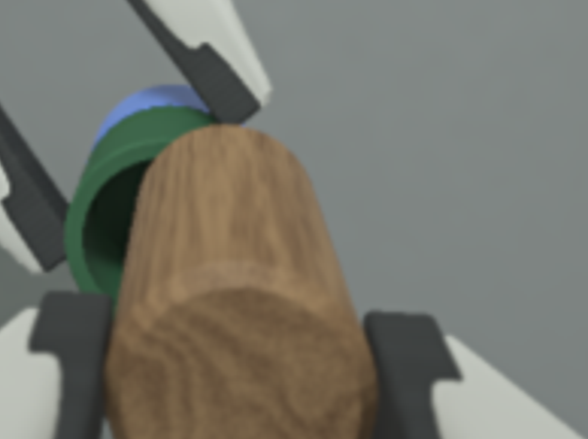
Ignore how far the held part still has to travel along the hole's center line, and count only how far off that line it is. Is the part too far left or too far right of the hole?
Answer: right
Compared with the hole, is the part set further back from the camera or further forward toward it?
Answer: Further forward
